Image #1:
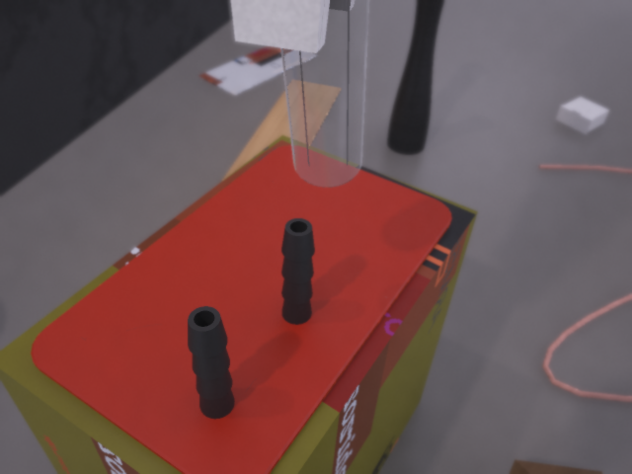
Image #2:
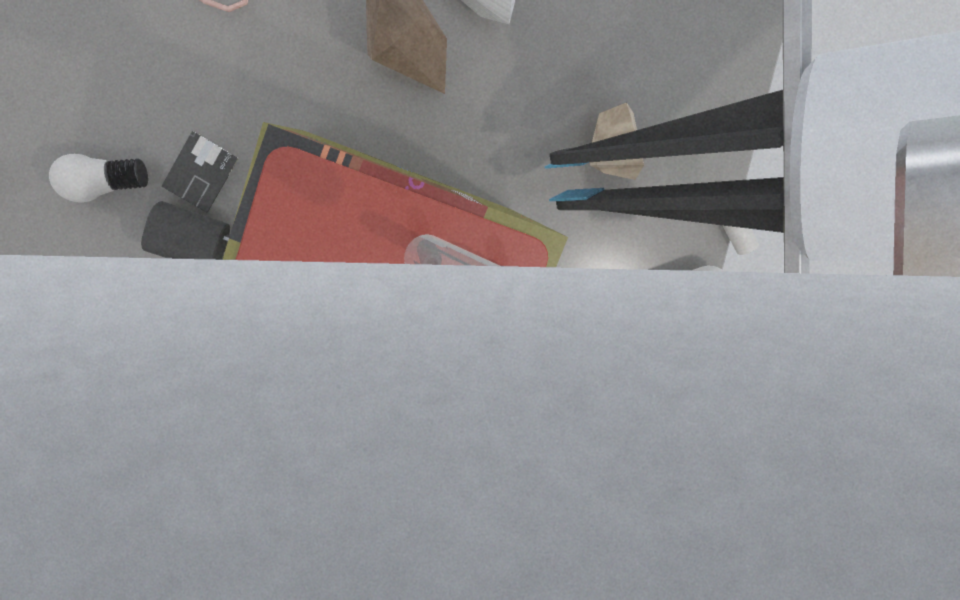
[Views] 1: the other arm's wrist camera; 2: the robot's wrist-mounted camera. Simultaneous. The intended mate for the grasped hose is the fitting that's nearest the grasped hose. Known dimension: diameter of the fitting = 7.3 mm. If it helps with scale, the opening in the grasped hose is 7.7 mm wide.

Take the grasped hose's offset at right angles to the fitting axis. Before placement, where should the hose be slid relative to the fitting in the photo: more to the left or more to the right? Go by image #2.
It should be slid more to the right.
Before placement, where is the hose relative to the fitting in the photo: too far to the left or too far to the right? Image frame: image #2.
It's too far to the left.
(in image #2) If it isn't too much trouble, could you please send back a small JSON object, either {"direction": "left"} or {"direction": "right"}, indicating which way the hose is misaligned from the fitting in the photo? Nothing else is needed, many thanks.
{"direction": "left"}
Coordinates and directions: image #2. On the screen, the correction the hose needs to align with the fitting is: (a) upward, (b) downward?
(b) downward
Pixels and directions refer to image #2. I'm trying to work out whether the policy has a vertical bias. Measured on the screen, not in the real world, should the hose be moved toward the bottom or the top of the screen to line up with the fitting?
Bottom
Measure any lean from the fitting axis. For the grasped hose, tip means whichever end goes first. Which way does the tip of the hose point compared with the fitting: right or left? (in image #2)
Left
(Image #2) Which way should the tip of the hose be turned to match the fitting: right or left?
Right
